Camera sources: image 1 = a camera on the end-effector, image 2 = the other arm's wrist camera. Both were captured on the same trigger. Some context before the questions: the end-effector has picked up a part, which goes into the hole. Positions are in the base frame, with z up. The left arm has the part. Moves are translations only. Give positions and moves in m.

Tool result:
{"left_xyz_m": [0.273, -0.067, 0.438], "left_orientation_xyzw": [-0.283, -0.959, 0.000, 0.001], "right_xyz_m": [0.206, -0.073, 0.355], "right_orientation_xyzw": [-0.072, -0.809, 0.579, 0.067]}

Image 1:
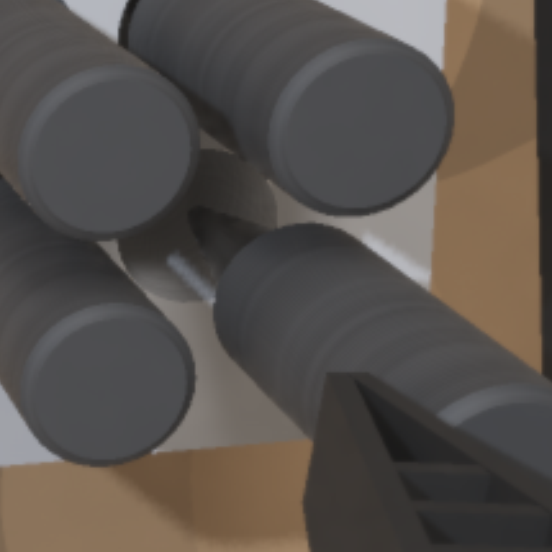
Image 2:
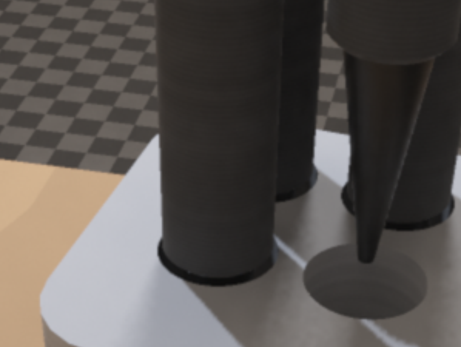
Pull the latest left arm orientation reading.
[-0.283, -0.959, 0.000, 0.001]
